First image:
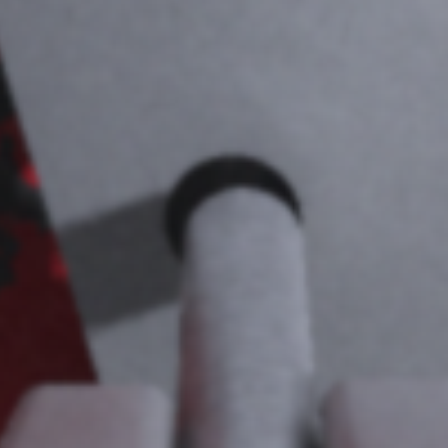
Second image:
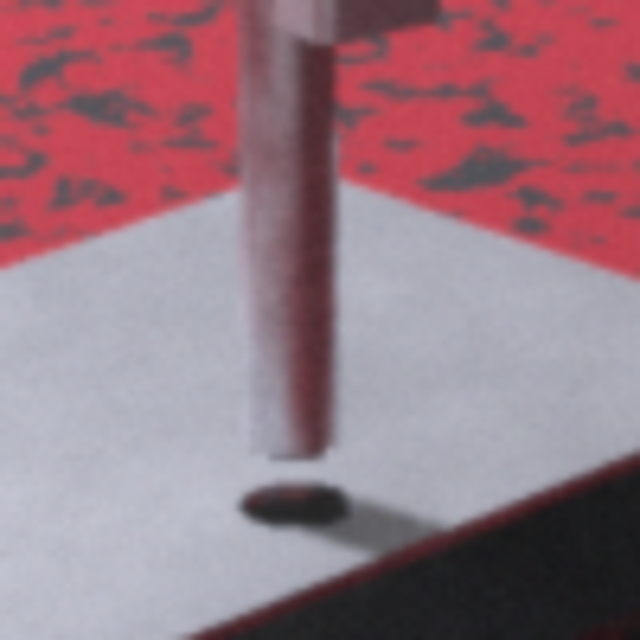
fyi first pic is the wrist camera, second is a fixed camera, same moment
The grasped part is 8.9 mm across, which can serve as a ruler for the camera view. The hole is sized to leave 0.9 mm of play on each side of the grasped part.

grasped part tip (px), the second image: (293, 445)
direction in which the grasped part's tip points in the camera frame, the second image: [0.02, 0.97, 0.23]
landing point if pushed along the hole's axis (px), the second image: (293, 502)
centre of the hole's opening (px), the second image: (297, 505)
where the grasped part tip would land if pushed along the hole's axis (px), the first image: (242, 222)
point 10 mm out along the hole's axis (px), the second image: (295, 401)
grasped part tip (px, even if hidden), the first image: (242, 243)
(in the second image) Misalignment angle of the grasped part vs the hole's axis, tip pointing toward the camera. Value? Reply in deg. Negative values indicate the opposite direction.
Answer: 0
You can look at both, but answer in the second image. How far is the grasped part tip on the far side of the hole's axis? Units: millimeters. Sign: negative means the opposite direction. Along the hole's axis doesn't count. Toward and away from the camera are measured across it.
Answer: +1
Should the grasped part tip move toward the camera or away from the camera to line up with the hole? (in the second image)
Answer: toward
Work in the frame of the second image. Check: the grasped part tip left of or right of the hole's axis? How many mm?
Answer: 0 mm
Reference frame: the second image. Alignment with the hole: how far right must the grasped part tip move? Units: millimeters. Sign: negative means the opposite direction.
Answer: 0
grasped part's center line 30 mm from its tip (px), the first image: (245, 381)
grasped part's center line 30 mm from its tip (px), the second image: (287, 129)
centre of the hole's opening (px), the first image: (232, 220)
